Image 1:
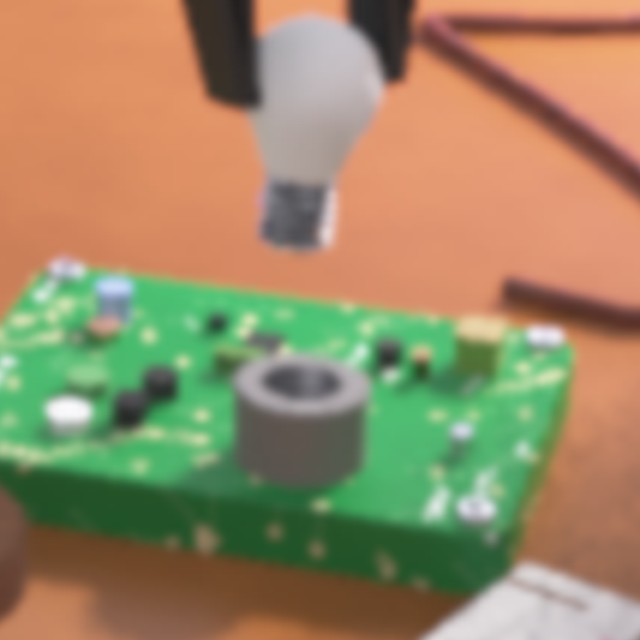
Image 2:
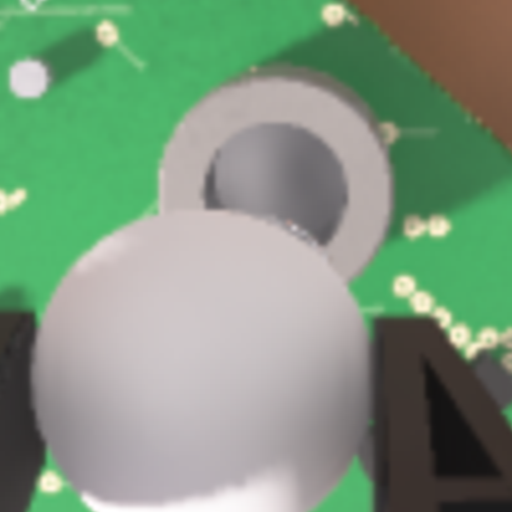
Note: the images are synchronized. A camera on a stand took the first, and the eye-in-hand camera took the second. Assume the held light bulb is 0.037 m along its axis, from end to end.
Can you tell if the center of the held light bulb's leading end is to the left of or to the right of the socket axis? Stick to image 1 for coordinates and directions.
left
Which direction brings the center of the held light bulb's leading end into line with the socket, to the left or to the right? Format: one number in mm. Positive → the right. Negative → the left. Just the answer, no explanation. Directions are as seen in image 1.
2
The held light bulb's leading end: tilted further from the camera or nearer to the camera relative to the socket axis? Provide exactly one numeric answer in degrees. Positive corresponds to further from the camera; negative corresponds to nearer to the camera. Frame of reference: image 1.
-4
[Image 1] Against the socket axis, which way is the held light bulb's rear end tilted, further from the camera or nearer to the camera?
further
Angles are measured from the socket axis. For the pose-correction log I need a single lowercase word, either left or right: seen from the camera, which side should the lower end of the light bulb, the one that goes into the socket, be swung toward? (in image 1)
right
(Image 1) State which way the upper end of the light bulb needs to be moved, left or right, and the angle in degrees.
Left, 4 degrees
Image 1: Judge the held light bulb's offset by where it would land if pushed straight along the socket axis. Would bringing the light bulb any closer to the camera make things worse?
No
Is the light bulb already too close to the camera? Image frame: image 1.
No
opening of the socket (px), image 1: (302, 382)
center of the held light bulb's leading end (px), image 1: (293, 241)
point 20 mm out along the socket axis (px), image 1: (306, 267)
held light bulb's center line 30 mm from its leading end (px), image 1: (313, 59)
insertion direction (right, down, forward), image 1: [0.00, 0.94, 0.33]
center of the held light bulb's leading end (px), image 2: (264, 288)
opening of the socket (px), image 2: (275, 193)
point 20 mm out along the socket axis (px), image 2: (263, 231)
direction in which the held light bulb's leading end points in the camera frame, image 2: [0.10, -0.01, 0.99]
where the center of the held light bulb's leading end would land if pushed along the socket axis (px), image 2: (278, 237)
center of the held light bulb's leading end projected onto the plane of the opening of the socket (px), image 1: (288, 372)
